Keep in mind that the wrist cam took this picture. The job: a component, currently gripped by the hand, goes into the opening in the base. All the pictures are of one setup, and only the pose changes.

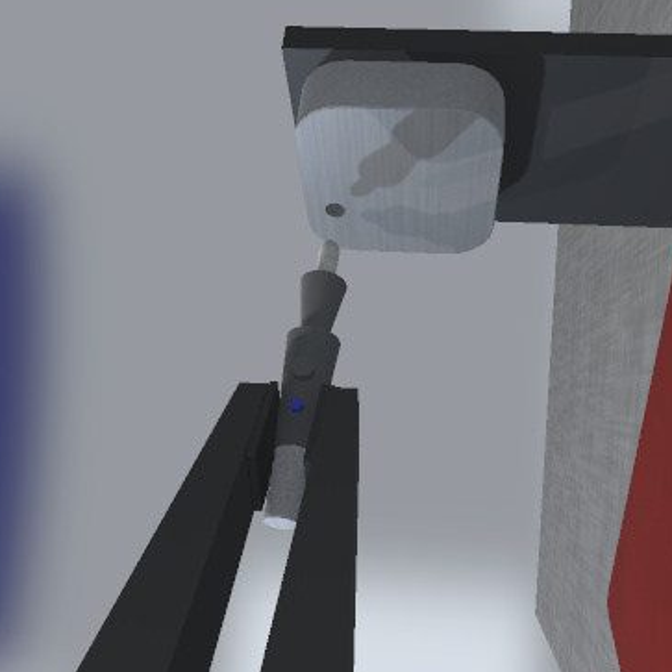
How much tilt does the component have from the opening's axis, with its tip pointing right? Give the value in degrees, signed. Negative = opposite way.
2
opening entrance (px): (335, 210)

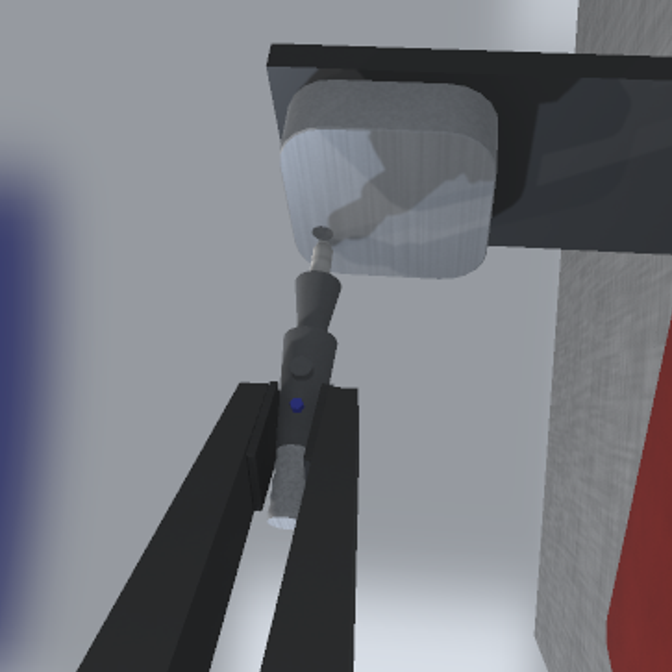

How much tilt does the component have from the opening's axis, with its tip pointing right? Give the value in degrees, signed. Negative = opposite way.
-1

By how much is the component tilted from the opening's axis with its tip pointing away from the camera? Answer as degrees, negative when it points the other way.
0

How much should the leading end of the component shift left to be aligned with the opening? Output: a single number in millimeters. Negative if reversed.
0.8
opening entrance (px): (322, 233)

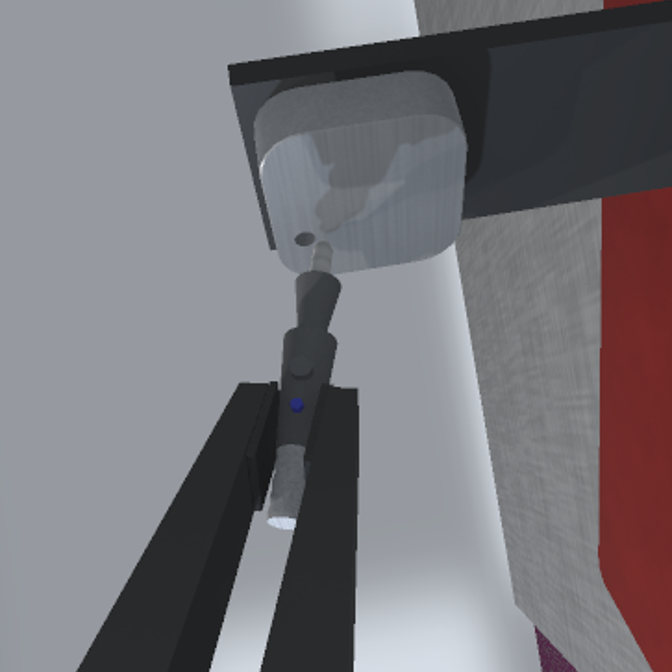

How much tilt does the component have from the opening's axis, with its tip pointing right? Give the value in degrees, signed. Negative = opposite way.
14

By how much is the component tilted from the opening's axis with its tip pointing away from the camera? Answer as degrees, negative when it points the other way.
-1

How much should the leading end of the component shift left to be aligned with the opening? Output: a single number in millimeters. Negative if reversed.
4.6
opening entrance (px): (305, 239)

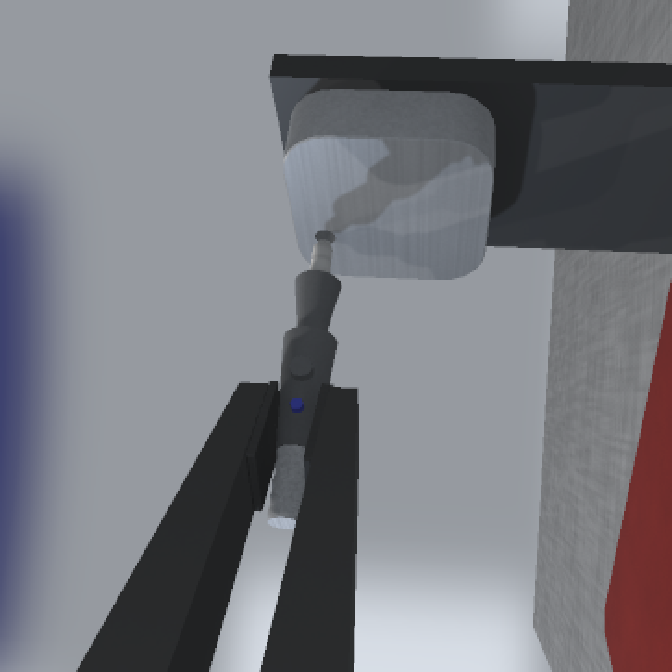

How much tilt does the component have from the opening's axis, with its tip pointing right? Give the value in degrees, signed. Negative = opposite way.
0

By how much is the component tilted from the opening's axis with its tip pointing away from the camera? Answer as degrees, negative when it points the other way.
0

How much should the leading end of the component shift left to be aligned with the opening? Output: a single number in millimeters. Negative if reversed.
-0.2
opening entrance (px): (325, 237)
